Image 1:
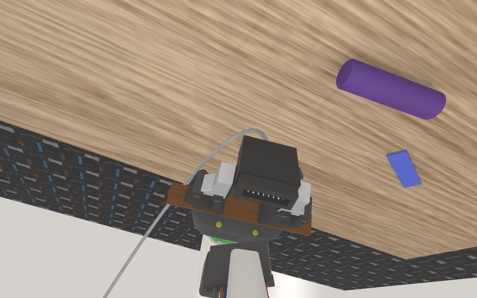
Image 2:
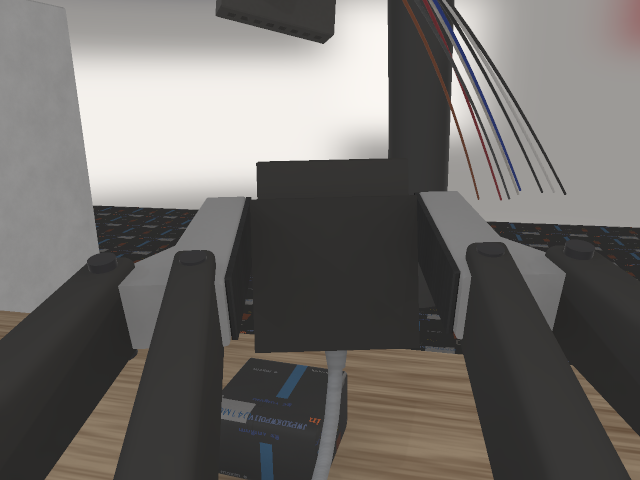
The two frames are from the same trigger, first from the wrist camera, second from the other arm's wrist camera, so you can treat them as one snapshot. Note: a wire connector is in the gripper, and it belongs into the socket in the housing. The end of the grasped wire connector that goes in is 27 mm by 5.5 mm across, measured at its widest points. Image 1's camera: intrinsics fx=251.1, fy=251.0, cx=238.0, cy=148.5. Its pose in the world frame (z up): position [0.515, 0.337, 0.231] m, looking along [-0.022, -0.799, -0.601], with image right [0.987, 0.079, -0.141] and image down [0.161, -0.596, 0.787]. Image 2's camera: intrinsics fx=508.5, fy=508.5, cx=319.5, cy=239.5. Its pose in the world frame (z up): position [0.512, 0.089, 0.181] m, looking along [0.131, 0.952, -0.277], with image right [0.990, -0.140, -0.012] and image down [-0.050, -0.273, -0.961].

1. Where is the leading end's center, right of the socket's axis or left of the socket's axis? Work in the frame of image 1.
Left
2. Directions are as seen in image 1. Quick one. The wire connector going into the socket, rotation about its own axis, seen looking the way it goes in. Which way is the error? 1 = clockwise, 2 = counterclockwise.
2
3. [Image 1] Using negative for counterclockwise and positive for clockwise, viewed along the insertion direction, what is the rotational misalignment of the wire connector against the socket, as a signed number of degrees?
-24°
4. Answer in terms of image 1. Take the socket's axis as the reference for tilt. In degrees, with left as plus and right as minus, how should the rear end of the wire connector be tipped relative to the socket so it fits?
+6°
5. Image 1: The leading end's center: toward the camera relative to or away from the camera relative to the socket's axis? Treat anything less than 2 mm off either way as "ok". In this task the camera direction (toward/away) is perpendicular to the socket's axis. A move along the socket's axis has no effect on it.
ok
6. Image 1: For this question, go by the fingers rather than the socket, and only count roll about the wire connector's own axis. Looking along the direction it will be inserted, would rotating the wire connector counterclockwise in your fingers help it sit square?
No
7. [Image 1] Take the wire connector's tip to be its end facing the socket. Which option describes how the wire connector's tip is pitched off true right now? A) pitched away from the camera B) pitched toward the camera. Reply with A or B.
A
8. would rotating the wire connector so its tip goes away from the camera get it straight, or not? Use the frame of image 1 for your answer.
no
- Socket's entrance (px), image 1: (265, 197)
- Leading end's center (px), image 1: (239, 245)
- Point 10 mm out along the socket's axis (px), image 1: (265, 212)
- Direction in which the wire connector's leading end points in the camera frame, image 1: [0.00, -0.57, 0.82]
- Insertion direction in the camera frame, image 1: [0.10, -0.63, 0.77]
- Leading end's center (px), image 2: (276, 26)
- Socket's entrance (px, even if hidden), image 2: (331, 162)
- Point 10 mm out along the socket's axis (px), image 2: (330, 119)
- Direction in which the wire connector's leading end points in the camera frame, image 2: [-0.05, 1.00, -0.06]
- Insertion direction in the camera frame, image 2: [0.03, 1.00, 0.04]
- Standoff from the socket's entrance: 31 mm
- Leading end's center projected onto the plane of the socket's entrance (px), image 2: (280, 162)
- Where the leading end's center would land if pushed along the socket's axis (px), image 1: (244, 195)
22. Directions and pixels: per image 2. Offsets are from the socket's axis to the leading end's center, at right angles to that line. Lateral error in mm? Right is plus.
-12 mm
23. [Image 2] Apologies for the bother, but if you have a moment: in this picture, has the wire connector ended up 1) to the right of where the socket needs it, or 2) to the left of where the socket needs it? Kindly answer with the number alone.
2
